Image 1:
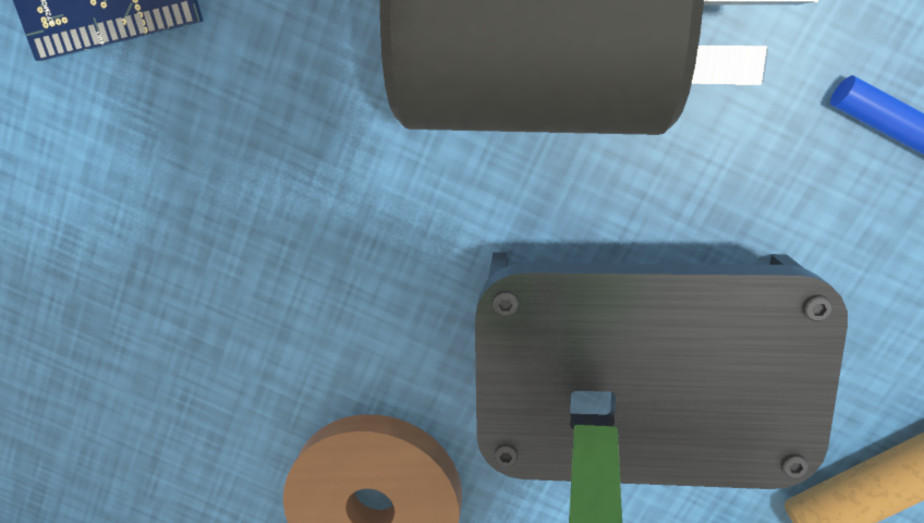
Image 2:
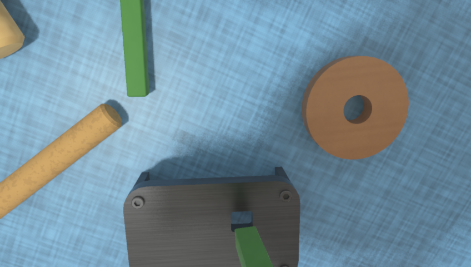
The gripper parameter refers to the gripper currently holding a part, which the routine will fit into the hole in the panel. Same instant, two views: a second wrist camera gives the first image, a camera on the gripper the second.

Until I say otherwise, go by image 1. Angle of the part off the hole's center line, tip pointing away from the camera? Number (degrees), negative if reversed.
-1

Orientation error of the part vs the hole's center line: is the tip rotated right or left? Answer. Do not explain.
right

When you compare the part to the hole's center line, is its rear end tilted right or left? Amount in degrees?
left, 6°

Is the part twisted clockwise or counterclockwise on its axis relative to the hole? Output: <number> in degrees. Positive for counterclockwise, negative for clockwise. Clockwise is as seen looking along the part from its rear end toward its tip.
2

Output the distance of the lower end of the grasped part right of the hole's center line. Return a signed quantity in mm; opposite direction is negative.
-0.4

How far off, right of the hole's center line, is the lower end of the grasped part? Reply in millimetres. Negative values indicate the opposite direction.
-0.4
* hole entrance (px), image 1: (592, 411)
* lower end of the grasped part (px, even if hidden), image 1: (595, 442)
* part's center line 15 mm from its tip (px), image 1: (595, 501)
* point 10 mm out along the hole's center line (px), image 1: (598, 441)
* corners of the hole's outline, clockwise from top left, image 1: (571, 390), (615, 392), (613, 431), (569, 429)
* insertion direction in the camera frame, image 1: [0.09, -0.30, 0.95]
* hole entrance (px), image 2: (241, 221)
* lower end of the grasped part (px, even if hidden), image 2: (245, 236)
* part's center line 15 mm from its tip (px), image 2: (254, 262)
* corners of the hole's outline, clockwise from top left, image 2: (230, 212), (252, 211), (253, 231), (231, 232)
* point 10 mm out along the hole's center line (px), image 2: (244, 236)
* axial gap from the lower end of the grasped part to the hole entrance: 10.3 mm
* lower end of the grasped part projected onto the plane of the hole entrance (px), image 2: (243, 221)
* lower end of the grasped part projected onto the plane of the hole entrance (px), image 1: (590, 411)

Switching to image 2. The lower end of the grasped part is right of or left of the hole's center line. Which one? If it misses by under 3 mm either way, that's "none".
none
